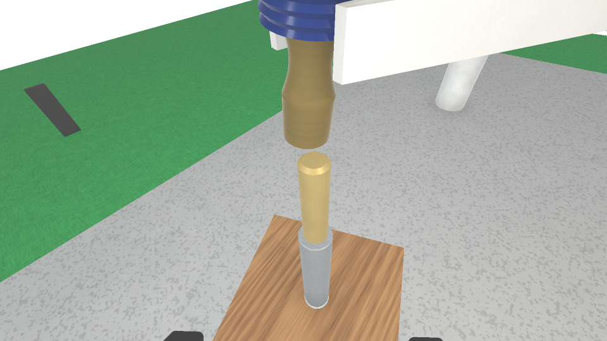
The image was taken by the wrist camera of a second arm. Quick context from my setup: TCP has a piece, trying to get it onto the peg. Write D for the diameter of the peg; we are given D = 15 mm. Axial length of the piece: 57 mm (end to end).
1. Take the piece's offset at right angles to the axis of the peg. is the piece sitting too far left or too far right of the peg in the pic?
too far left
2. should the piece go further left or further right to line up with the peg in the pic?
further right
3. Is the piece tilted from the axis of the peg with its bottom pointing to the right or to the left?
left
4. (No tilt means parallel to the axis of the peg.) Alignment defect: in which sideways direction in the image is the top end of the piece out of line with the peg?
Right
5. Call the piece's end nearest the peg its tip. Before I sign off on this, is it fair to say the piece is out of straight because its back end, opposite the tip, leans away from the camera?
No
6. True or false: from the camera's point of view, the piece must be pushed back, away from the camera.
False
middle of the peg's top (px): (313, 159)
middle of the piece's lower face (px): (306, 133)
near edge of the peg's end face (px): (314, 168)
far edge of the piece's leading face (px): (306, 118)
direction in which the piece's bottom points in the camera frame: [-0.03, 0.64, 0.77]
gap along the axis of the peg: 11.9 mm
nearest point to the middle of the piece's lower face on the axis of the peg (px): (313, 138)
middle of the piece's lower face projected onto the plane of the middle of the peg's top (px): (307, 154)
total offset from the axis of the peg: 4.6 mm
